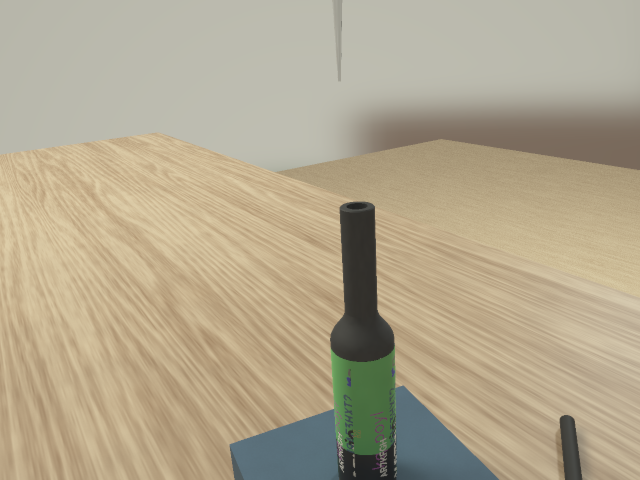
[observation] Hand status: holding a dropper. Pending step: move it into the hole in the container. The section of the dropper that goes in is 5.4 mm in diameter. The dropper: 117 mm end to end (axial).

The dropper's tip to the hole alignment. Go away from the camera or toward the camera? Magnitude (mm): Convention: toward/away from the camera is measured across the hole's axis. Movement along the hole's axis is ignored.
away, 1.4 mm
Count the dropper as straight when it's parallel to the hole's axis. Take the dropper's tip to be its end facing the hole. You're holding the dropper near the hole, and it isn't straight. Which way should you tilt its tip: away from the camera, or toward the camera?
away
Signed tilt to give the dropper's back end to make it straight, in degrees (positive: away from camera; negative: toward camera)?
-5°
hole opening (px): x=357, y=206
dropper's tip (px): x=339, y=81
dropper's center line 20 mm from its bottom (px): x=337, y=24
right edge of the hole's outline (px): x=367, y=205
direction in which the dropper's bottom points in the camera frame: [0.04, 0.96, 0.27]
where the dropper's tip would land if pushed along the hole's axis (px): x=345, y=207
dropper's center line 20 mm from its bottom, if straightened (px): x=336, y=24
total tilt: 5°
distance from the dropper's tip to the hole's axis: 5.0 mm
